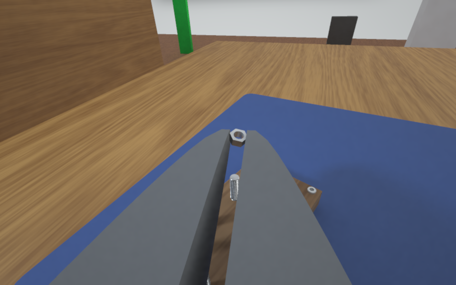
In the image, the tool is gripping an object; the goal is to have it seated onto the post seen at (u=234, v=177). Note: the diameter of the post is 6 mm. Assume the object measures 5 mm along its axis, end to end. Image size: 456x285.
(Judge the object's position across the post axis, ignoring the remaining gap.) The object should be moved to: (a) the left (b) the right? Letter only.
a
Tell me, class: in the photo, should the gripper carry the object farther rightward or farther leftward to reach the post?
It should carry it farther leftward.
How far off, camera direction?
12.2 mm too far from the camera.
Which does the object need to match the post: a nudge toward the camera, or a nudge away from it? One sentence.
It needs a nudge toward the camera.
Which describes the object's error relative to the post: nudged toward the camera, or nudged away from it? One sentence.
It's nudged away from the camera.
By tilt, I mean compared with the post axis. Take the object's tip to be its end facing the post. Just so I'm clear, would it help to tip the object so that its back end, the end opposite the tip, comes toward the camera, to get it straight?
No
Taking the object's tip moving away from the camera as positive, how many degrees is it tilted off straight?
13°
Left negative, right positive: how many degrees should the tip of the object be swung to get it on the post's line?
11°
